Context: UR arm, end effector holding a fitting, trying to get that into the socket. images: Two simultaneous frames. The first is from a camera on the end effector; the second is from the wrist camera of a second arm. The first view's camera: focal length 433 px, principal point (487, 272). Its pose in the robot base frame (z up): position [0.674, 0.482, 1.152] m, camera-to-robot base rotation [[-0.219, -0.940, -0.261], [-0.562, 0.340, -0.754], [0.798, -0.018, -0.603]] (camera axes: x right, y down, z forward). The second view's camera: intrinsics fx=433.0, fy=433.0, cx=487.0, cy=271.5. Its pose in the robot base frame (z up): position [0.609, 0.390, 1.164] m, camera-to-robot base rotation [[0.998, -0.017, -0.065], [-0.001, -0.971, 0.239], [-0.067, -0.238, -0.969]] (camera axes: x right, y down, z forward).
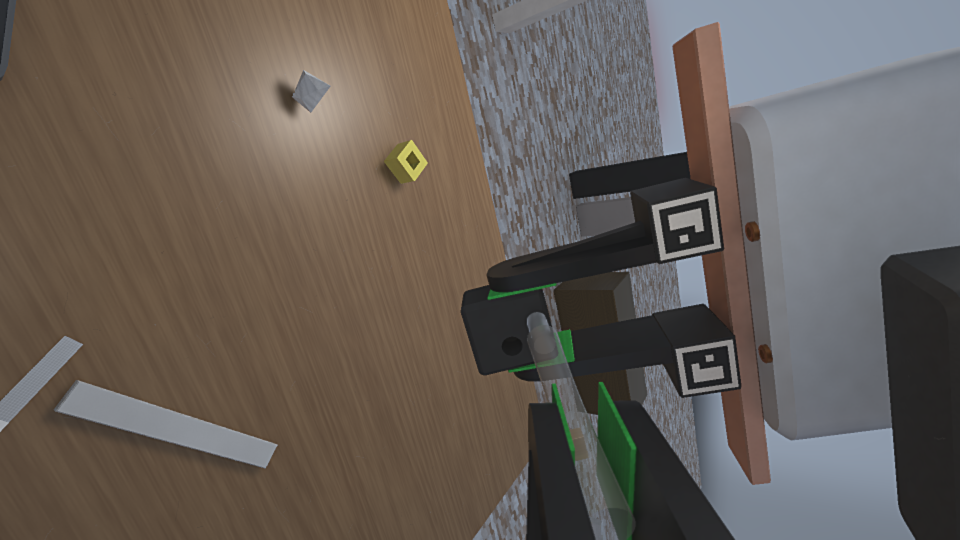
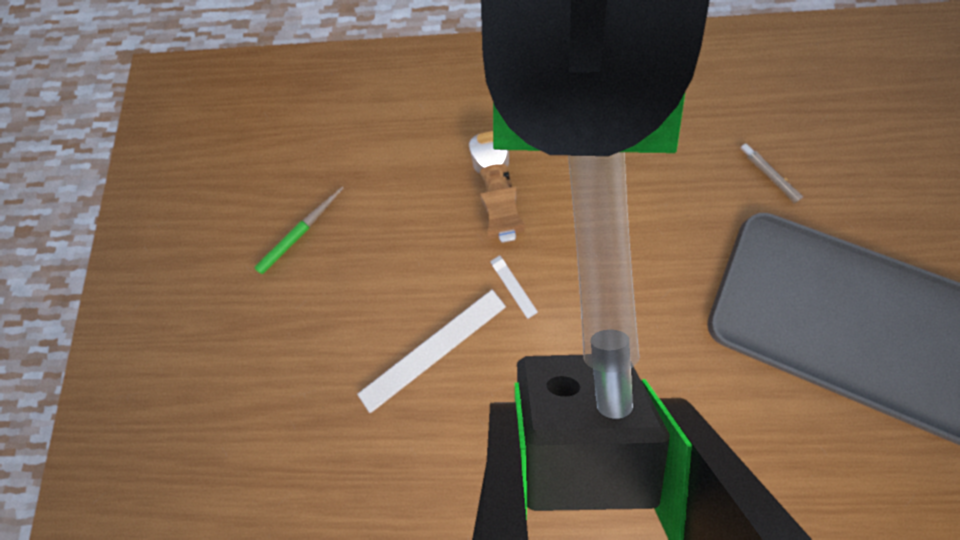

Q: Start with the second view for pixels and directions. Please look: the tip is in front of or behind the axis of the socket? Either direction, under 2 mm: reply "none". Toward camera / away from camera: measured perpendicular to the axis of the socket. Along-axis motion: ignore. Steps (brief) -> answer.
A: The second view: tip at (614, 406), socket at (563, 386)
The first view: tip at (536, 320), socket at (512, 346)
Let g be the gap along the axis, d the offset away from the second view's camera, and s the offset to the right in the second view
s ≈ 8.9 mm
In the second view it looks -2.7 mm out along the axis: 0.81 g + 0.59 d - 0.04 s = -2.7
In the first view it looks 7.9 mm across the axis (right is positive): -0.99 d + 0.11 s = 7.9
Solving: g = 2.2 mm, d = -7.0 mm
=> In front
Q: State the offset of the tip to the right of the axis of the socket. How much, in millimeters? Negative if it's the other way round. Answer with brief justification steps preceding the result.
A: Tip at (614, 406), socket at (563, 386)
Gap along the axis ≈ 2.2 mm
Pushed straight in, it lands at (613, 417)
Its miss has a component of 52.1 px to the right
Scale that way ≈ 5.88 px/mm
Offset = 52.1 / 5.88 = 8.9 mm
=> +8.9
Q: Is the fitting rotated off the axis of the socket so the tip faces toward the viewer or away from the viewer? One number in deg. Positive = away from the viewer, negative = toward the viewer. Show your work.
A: Tip at (614, 406)
30 mm back along its center line: (601, 234)
If it were straight, that would be at (629, 230)
The difference has a component of 3.4 px toward the viewer
At about 2.06 px/mm, that's 3.4 / 2.06 = 1.7 mm
Its tail end leans asin(1.7 / 30) = 3° that way, so its tip points away from the viewer
=> +3
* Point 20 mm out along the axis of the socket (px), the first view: (516, 380)
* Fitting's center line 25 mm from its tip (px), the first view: (554, 372)
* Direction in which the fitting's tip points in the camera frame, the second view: [0.17, 0.91, 0.38]
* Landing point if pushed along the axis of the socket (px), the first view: (535, 317)
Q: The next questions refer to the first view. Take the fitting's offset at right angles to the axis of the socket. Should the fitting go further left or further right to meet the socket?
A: left
